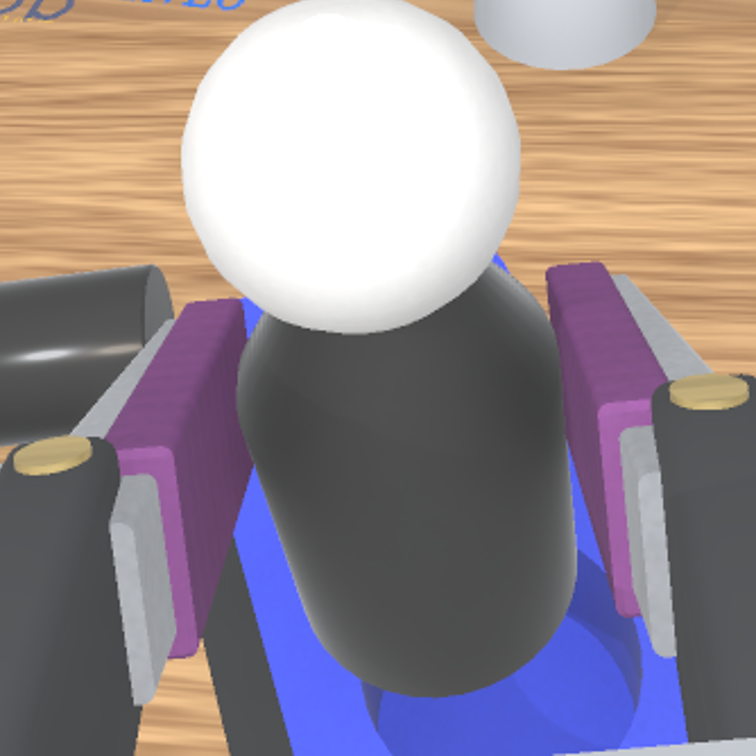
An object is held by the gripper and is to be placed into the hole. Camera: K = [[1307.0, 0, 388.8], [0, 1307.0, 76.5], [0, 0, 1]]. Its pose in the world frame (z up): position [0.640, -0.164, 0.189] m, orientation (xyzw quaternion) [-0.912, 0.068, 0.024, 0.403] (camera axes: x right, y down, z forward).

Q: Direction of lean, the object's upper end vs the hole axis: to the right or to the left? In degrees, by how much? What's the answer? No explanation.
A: 2 deg left
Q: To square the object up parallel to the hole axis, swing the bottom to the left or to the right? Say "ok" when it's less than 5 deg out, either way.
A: ok
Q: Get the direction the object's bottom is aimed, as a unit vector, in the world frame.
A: [0.03, -0.07, -1.00]
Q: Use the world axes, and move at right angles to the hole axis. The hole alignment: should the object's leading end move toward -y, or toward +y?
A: -y
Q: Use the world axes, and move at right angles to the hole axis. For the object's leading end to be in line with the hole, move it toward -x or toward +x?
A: +x
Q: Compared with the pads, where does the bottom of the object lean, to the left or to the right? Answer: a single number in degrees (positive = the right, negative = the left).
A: +2
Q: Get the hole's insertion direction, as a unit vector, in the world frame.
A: [0.00, 0.00, -1.00]
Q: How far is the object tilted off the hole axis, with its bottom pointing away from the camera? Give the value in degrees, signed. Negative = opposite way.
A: -4
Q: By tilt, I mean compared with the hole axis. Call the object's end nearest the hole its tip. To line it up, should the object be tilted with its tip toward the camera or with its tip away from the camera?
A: Tilt it 4° with its tip away from the camera.
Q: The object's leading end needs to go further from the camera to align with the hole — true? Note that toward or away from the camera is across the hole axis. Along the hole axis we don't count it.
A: no
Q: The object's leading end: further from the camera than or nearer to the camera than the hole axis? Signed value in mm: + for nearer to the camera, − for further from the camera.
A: -5.6
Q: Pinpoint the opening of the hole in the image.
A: [499, 655]
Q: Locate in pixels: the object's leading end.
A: [437, 561]
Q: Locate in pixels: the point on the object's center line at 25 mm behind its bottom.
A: [403, 401]
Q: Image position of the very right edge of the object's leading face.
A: [569, 542]
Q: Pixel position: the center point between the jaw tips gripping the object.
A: [401, 357]
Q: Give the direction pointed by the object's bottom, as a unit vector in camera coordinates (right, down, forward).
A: [0.14, 0.77, 0.62]
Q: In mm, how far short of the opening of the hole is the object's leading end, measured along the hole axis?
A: 9.4 mm
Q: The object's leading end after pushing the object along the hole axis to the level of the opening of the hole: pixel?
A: [444, 605]
